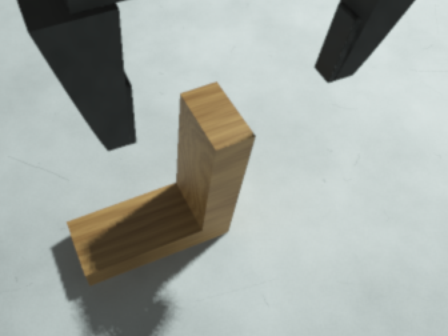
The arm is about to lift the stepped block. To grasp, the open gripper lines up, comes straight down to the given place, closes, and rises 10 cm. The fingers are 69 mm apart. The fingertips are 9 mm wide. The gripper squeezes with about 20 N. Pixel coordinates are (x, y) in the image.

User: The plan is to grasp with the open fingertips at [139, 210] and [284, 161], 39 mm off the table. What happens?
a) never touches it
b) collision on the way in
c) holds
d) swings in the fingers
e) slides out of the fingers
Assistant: c
